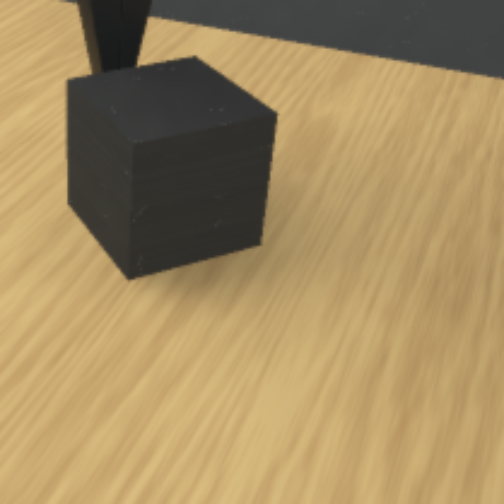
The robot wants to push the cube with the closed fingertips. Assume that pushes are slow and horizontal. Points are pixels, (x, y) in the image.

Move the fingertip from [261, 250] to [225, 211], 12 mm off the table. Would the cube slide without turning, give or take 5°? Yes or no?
No
